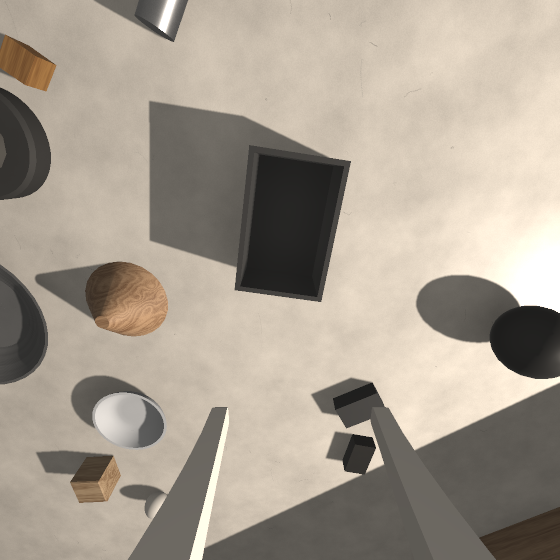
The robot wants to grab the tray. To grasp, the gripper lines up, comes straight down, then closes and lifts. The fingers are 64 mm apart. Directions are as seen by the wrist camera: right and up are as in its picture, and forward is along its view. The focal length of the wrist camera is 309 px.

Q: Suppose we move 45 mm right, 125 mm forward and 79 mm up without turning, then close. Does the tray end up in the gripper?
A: Yes.

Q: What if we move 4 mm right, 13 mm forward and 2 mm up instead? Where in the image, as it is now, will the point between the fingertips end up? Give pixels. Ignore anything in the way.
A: (305, 399)

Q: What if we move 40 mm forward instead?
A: (295, 383)

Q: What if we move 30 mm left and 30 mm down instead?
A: (233, 479)

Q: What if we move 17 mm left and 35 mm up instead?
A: (262, 335)
